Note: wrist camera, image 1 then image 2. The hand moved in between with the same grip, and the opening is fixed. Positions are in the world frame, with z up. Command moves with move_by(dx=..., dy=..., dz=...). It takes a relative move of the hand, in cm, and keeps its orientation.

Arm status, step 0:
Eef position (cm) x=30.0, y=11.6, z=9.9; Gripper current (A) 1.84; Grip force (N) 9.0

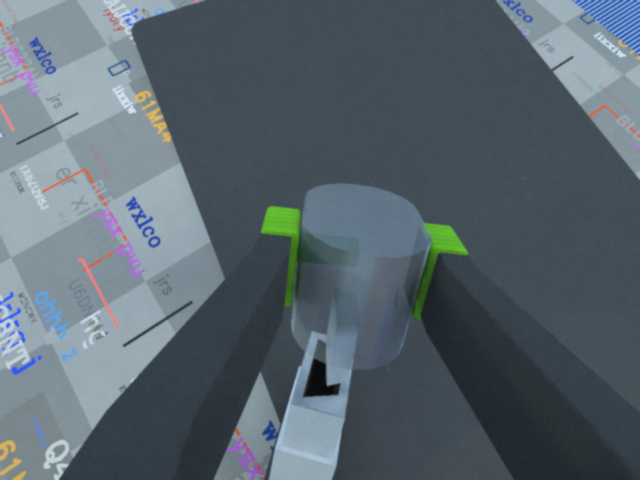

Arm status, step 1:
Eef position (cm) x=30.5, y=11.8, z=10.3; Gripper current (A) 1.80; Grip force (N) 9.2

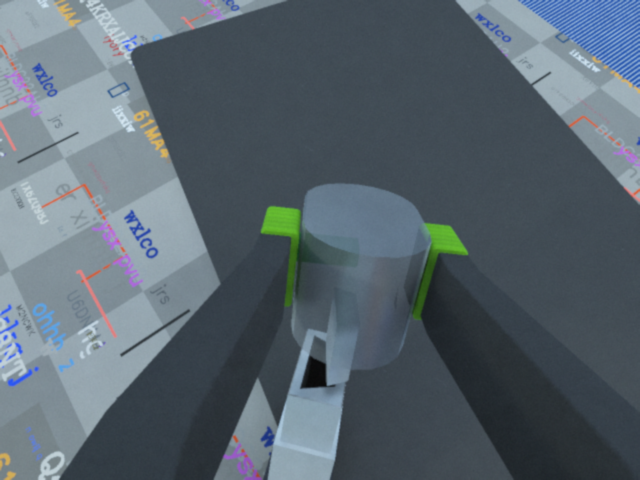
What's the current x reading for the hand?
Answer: 30.5 cm

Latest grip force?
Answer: 9.2 N

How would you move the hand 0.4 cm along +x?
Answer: move_by(dx=0.4, dy=0.0, dz=0.0)

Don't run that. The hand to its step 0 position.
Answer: move_by(dx=-0.5, dy=-0.2, dz=-0.4)
